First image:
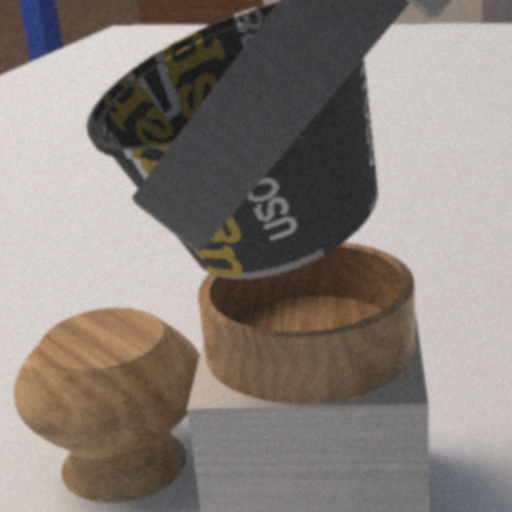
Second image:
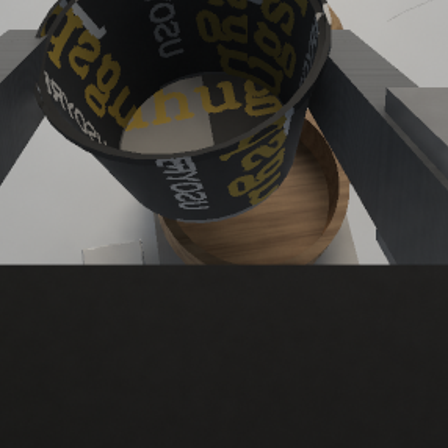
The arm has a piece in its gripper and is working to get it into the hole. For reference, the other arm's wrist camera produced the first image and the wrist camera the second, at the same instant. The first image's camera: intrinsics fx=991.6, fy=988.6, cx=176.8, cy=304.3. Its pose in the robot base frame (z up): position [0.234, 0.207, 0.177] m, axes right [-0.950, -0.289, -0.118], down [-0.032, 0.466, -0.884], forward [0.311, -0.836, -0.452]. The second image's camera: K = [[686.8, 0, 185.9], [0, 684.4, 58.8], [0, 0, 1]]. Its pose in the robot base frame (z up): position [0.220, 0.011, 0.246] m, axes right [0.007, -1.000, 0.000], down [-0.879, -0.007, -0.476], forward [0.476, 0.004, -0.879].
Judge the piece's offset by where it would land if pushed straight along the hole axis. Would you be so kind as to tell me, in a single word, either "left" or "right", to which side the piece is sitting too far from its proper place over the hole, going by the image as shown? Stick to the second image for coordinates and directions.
left

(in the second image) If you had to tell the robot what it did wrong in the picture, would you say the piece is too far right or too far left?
I'd say it's too far left.

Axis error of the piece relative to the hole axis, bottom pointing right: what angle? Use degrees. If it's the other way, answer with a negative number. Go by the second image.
12

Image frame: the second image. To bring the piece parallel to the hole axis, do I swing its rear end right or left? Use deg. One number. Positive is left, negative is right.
-12

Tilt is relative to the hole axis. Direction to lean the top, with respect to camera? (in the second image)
Toward the camera.

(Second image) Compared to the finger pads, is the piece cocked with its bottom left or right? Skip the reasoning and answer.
right
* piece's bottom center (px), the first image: x=283, y=219
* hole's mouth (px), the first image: x=304, y=284
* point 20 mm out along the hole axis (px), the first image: x=299, y=208
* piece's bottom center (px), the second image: x=205, y=141
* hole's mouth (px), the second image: x=251, y=177
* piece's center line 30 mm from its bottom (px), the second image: x=183, y=58
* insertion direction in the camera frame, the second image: [0.00, 0.48, 0.88]
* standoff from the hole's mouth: 22.9 mm
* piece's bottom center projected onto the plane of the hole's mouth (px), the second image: x=203, y=173
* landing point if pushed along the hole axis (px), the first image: x=290, y=309

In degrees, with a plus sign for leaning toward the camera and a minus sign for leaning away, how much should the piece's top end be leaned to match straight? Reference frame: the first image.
-7°

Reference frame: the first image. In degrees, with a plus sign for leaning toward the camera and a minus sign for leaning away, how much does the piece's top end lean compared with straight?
+7°
